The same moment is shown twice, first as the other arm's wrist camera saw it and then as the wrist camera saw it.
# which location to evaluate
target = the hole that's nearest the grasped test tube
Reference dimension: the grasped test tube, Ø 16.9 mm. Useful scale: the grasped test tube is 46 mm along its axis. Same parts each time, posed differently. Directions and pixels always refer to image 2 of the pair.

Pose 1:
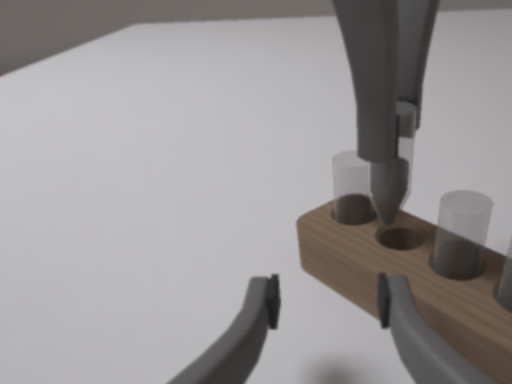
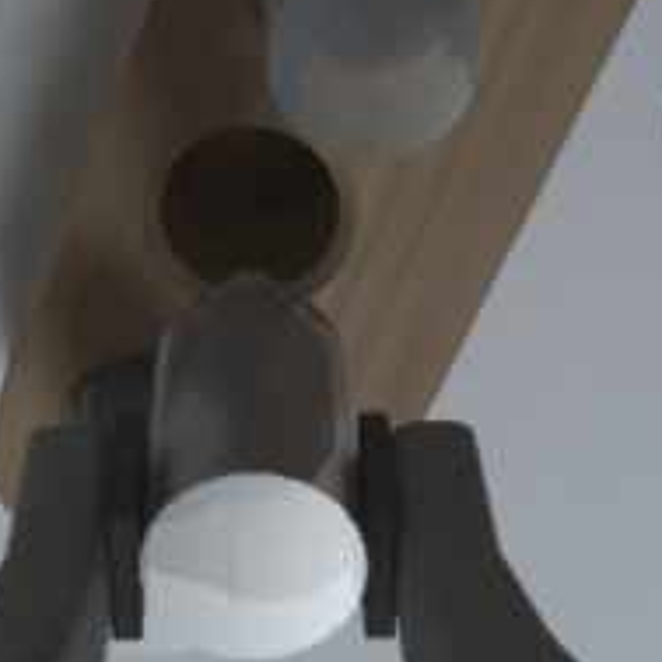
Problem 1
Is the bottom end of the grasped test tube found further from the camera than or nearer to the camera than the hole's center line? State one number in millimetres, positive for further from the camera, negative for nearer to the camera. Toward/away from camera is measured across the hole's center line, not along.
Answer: 6
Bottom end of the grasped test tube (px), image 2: x=250, y=290

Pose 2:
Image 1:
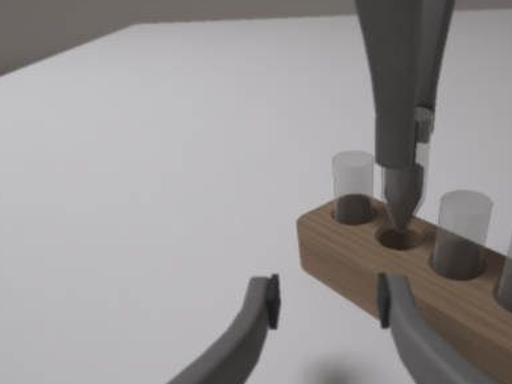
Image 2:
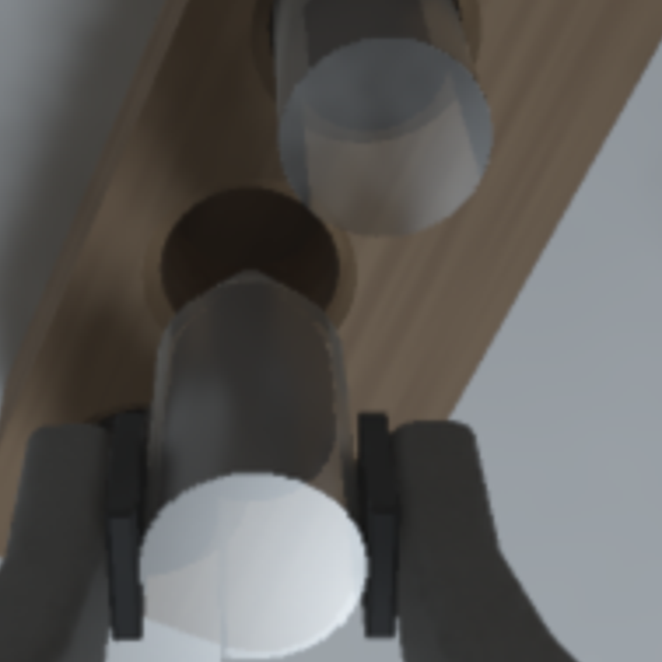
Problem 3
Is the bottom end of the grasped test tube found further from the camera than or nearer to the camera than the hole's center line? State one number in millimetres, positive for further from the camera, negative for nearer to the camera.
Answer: 0
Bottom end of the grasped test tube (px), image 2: x=250, y=290

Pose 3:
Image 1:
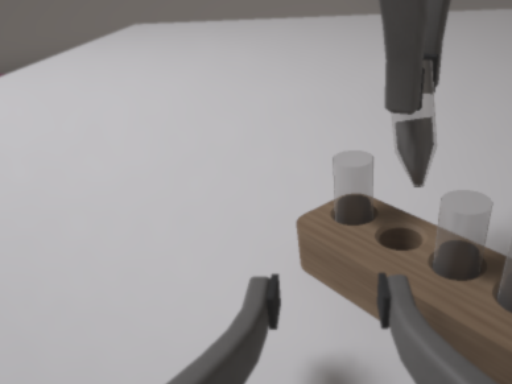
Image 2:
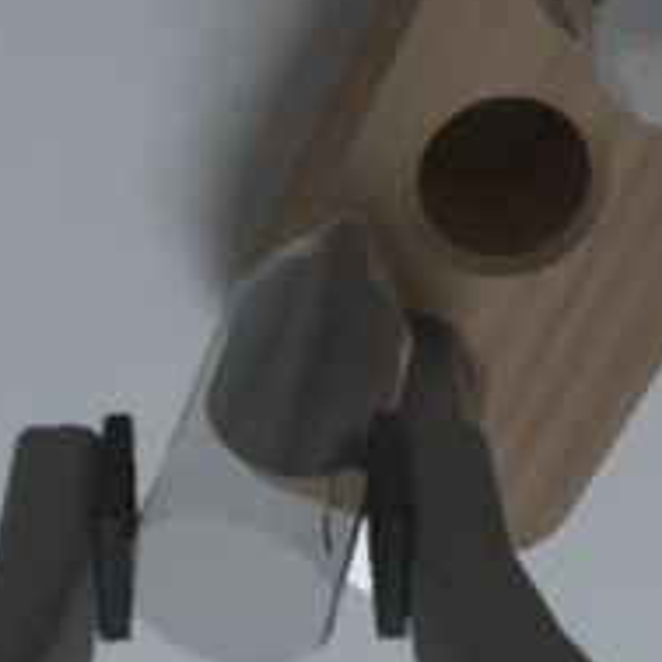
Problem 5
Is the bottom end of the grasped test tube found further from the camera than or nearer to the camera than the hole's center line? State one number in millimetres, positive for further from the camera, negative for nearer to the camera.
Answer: -6
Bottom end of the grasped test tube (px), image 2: x=351, y=229

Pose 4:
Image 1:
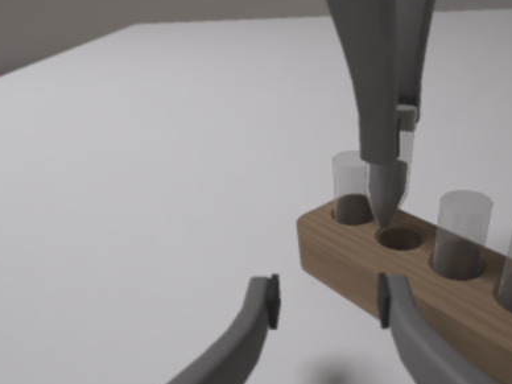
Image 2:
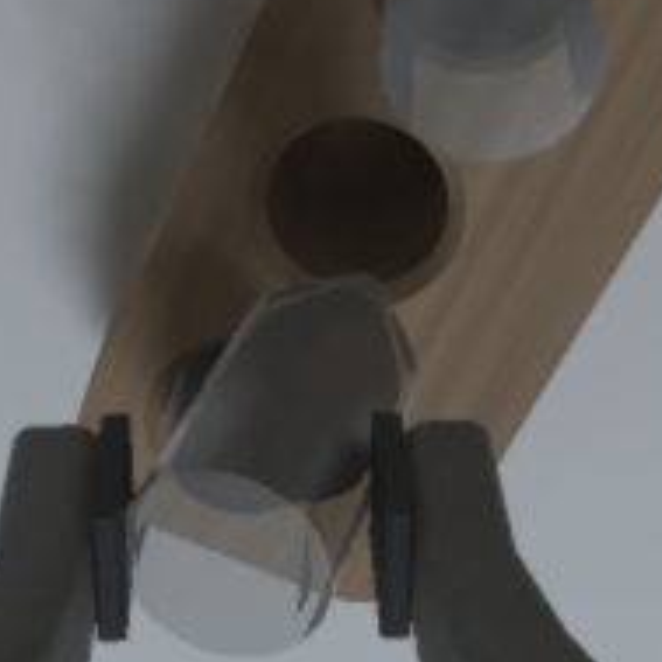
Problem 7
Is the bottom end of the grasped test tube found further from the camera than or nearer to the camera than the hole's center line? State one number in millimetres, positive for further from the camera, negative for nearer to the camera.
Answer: 7
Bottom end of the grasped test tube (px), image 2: x=363, y=292

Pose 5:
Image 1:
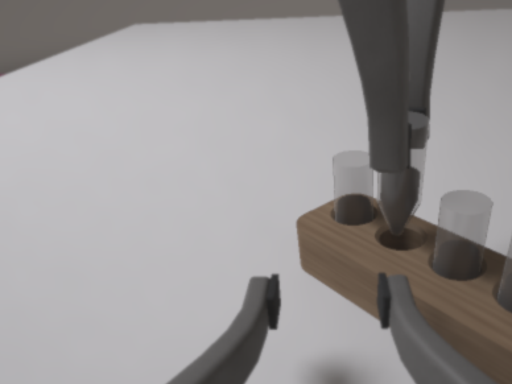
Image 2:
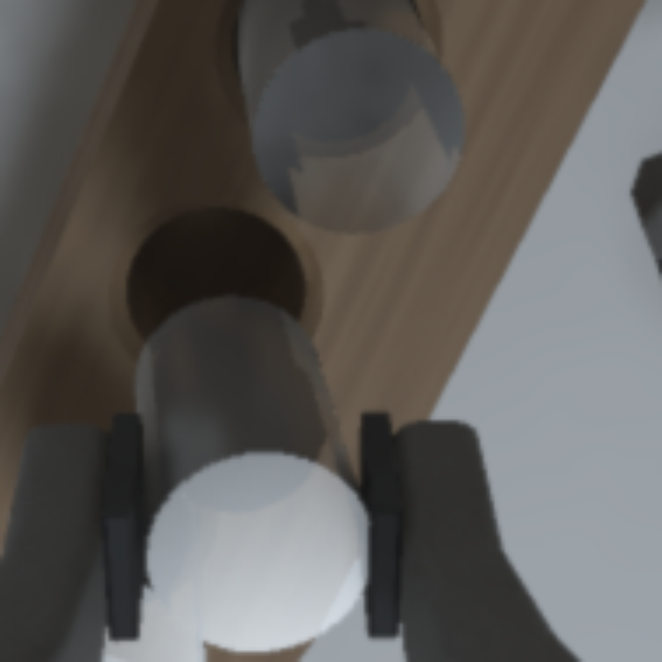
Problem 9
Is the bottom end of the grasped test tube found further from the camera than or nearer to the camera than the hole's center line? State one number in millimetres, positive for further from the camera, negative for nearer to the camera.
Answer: 2
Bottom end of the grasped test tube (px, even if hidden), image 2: x=216, y=320

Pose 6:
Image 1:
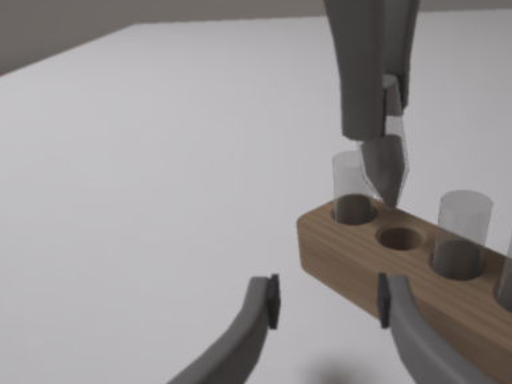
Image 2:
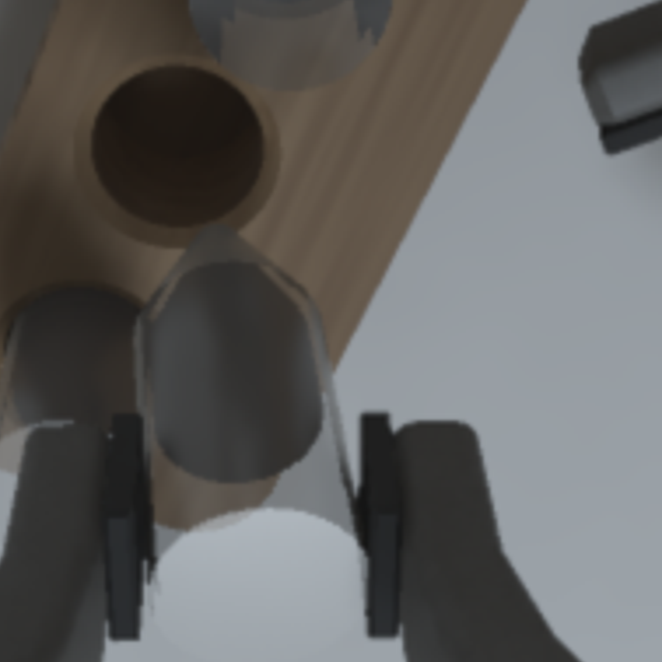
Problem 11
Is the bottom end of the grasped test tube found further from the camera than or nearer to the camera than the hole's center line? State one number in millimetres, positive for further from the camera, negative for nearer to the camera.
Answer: 3
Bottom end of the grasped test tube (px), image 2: x=216, y=242
